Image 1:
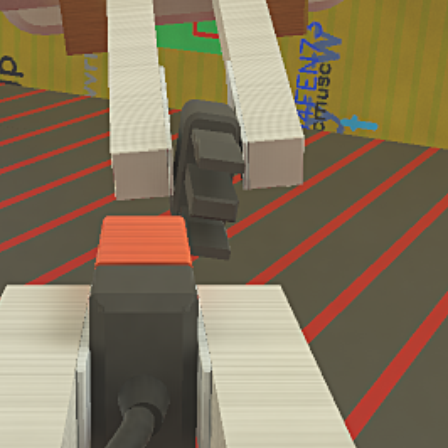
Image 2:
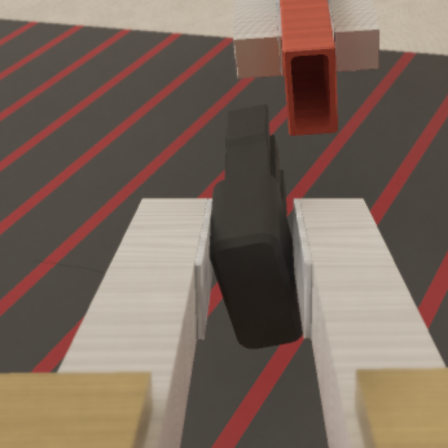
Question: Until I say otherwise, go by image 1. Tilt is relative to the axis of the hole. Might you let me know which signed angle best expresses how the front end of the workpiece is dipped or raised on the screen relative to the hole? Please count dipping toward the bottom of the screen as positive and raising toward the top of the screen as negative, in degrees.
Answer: +3°

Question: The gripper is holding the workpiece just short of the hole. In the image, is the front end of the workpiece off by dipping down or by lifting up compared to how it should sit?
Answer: down

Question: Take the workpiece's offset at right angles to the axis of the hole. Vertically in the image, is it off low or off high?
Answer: High

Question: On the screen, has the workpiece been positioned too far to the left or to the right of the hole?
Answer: It has been positioned too far to the right.

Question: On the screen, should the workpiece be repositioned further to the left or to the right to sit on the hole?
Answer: It should be repositioned further to the left.
